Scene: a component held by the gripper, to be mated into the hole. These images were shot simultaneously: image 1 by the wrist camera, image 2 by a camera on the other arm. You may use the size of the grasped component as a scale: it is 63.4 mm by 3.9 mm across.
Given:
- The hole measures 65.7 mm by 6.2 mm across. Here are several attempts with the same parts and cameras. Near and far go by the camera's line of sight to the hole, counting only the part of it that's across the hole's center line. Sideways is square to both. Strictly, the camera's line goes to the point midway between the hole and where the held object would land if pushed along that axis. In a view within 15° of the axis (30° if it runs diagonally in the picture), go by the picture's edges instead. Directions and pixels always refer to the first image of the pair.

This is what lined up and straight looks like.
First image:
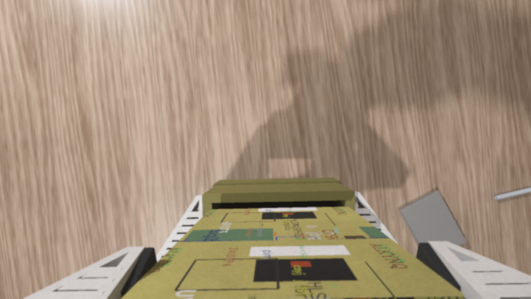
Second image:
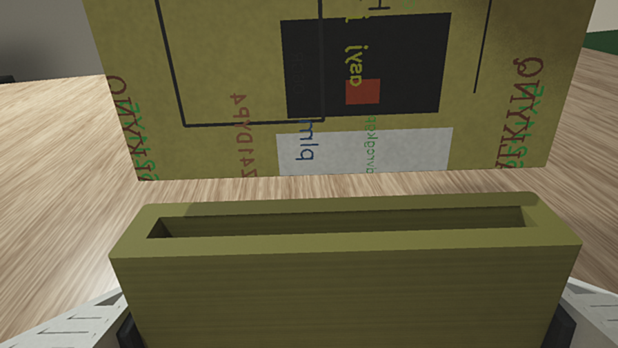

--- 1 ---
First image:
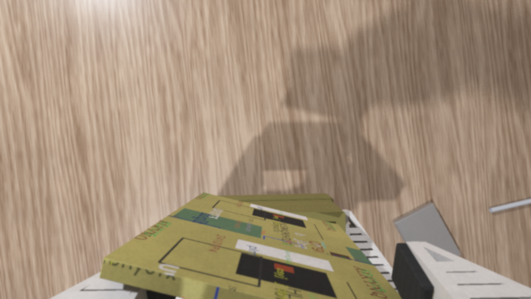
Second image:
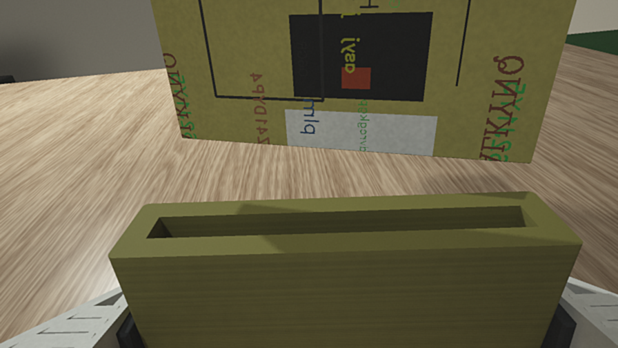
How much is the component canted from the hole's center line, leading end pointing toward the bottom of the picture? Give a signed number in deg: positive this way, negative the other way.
0.0
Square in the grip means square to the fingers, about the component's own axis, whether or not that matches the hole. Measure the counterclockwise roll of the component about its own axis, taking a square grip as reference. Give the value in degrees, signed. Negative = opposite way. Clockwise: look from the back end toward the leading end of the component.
-14.5
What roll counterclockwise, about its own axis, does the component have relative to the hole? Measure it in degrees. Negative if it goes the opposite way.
-14.5
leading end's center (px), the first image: [269, 212]
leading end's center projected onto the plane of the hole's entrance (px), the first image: [269, 208]

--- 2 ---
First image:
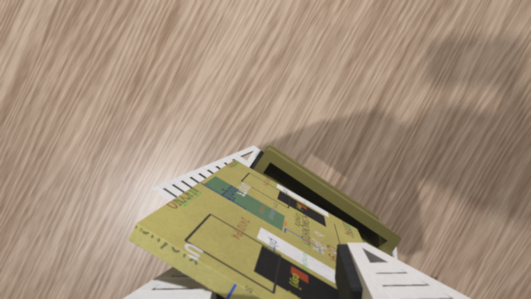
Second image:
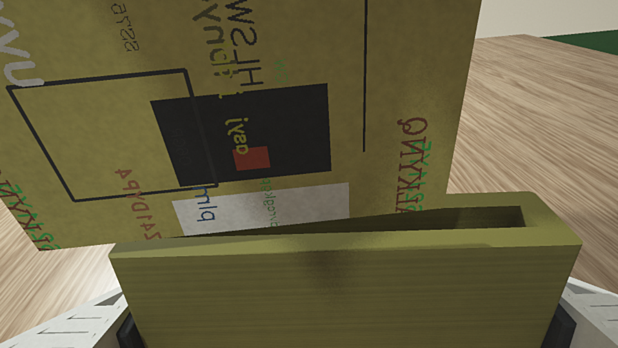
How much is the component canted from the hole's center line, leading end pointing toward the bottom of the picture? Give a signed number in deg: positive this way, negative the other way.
-4.6
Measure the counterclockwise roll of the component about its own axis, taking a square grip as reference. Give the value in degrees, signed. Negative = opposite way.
-30.3
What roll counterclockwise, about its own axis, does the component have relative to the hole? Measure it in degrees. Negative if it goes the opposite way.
4.5
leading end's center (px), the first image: [293, 197]
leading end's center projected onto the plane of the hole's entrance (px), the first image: [292, 195]

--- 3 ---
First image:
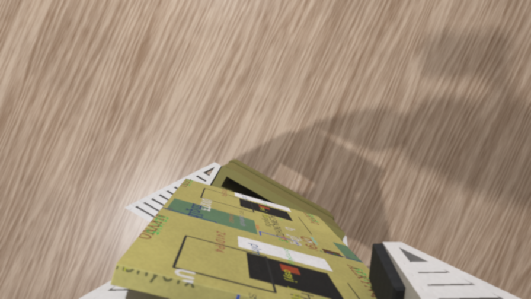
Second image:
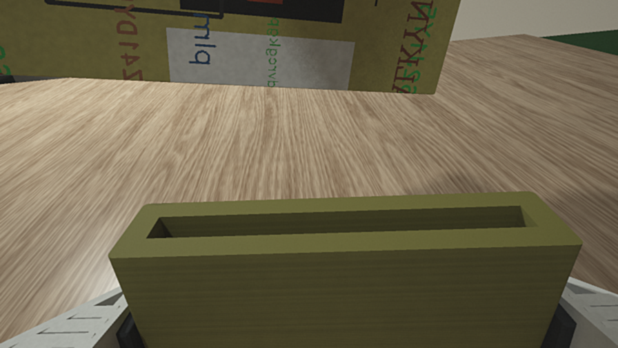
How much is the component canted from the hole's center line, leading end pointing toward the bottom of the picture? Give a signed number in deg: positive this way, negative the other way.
-4.2
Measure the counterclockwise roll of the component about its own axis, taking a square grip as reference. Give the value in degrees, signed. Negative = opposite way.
-19.0
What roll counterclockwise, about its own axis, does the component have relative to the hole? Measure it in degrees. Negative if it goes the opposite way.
11.9
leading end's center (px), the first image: [252, 201]
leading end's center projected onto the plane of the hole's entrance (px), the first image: [255, 194]

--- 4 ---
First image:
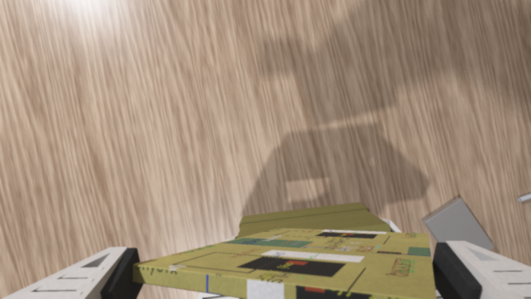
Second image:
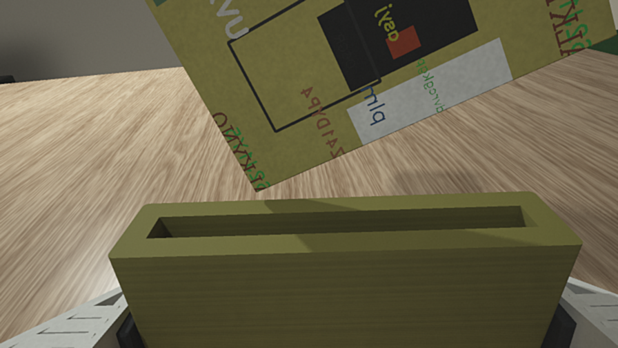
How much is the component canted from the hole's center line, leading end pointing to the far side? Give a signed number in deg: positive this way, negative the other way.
20.4
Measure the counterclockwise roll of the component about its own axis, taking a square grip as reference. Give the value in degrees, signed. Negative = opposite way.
-0.4
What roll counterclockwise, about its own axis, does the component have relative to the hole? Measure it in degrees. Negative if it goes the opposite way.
-4.1
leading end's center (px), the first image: [346, 235]
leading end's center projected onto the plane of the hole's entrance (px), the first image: [339, 226]
